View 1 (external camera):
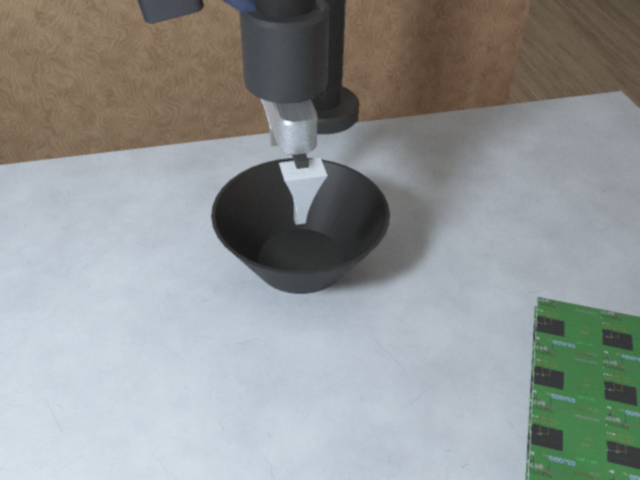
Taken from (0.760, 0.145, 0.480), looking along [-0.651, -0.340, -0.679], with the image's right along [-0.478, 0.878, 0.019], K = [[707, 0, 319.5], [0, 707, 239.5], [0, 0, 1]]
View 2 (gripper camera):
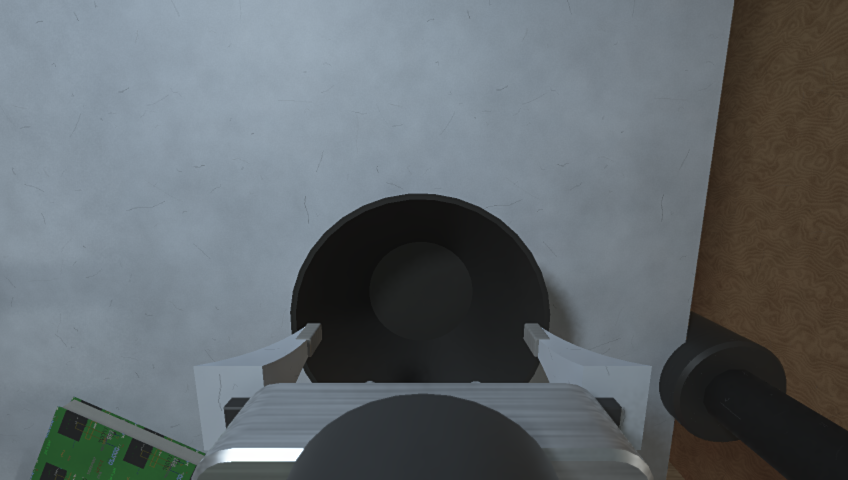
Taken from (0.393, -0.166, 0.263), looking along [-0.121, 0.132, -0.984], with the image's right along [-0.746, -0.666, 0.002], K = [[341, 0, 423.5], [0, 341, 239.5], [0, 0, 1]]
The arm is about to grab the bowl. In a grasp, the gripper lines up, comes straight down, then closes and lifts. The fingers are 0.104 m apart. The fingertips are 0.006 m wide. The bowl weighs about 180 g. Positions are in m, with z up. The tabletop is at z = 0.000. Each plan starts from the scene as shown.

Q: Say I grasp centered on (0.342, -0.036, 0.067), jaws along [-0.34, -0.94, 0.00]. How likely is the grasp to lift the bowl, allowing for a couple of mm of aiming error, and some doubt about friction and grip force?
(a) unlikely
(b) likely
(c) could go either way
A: a

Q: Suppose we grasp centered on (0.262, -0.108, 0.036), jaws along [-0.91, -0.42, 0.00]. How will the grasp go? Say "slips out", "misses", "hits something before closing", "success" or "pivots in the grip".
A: pivots in the grip

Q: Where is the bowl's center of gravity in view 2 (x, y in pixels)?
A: (420, 303)
